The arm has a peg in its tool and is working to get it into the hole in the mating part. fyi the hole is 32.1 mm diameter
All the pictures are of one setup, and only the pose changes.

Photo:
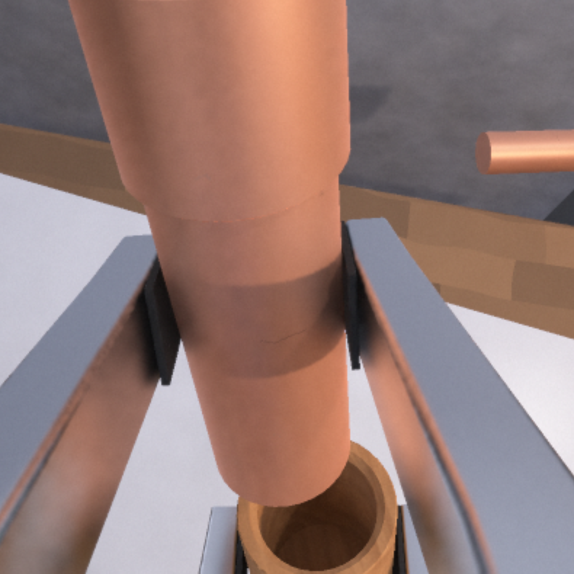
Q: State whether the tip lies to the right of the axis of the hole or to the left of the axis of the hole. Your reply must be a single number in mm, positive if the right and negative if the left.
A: -6.6
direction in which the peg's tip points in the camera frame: [0.04, 0.76, 0.65]

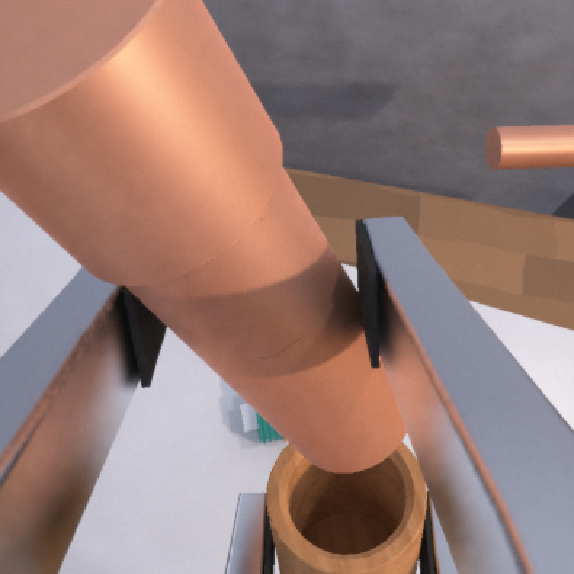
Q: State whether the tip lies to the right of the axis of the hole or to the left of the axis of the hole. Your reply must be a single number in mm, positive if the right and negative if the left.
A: 1.4
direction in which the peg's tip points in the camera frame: [0.34, 0.59, 0.73]

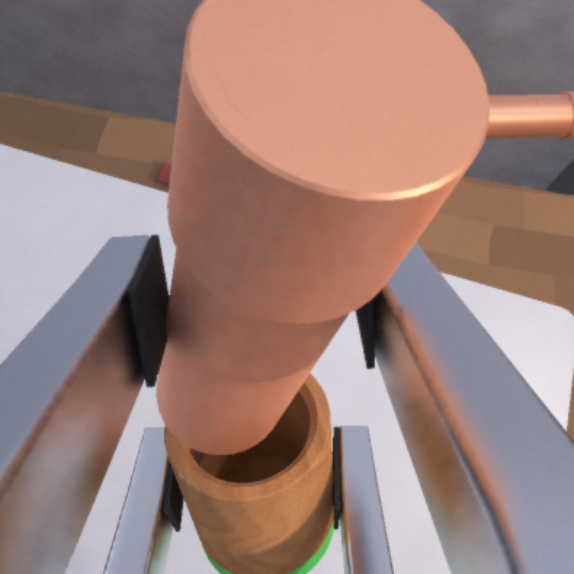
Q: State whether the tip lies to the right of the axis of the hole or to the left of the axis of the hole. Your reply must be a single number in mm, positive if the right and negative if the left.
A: -4.6
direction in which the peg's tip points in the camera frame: [-0.26, 0.51, 0.82]

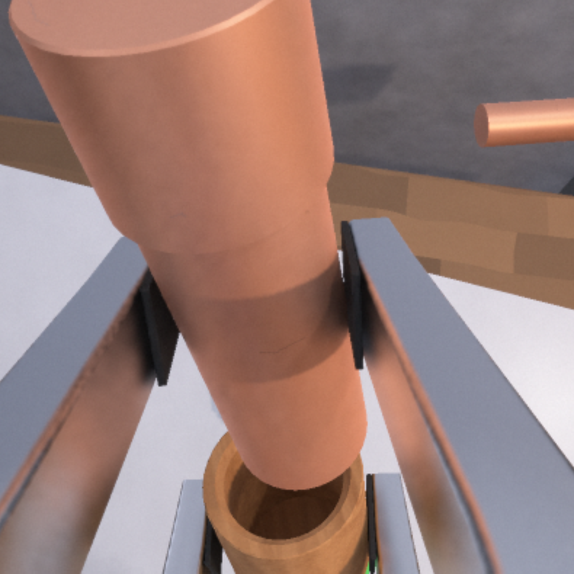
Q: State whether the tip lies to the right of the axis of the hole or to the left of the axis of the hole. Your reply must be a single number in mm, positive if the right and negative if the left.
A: 7.4
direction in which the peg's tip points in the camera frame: [0.12, 0.68, 0.72]
